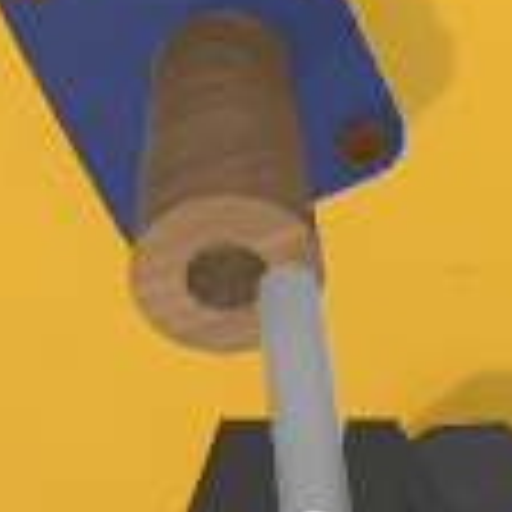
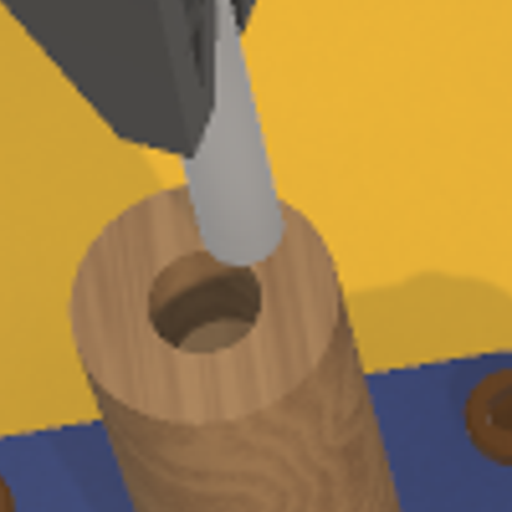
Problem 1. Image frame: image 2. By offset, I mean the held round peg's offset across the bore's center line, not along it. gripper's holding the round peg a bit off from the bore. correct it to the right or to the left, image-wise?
to the left
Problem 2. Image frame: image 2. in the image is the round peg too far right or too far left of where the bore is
too far right
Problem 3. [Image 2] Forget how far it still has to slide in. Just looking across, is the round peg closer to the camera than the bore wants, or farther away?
farther away
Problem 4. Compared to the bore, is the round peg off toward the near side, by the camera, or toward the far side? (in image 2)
Toward the far side, 4 mm.
